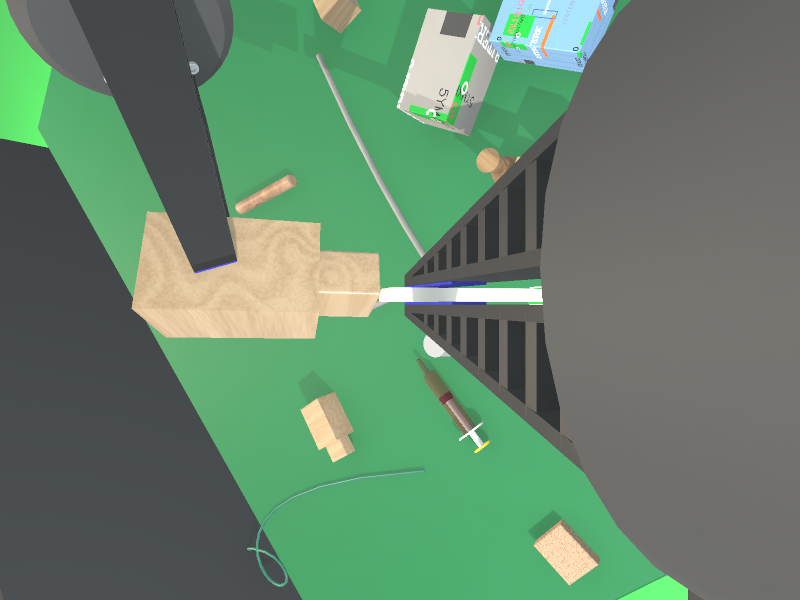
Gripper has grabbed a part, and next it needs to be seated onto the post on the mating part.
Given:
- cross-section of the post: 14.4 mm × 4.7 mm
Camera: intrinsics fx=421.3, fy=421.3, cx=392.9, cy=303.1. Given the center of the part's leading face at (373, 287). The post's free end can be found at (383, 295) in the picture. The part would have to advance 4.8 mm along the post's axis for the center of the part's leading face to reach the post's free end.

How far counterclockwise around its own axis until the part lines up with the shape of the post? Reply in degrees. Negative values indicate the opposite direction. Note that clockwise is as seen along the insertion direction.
-18
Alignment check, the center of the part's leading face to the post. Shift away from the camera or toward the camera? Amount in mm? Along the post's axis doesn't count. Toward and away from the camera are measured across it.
6.7 mm away
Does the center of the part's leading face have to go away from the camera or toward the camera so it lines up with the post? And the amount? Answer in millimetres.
6.7 mm away
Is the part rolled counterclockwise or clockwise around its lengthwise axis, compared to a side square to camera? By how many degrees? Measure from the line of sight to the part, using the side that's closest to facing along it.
21° counterclockwise
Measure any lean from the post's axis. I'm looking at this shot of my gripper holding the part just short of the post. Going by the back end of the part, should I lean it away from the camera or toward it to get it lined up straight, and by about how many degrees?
Toward the camera, 2°
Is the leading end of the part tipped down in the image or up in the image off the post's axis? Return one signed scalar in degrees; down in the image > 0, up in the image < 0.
2
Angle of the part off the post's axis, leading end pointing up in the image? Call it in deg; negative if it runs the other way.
-2
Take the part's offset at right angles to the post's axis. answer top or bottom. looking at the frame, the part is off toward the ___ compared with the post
top
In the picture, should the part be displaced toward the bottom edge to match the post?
Yes
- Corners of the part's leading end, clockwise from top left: (379, 252), (380, 294), (368, 317), (367, 280)
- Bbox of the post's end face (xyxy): [378, 287, 388, 301]
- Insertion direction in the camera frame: [0.97, 0.00, 0.26]
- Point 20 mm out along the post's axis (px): (323, 294)
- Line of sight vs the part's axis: 80°
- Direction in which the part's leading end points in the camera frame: [0.98, 0.03, 0.21]
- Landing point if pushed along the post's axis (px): (387, 287)
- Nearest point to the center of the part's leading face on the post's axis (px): (369, 294)
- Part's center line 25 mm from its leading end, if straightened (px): (293, 286)
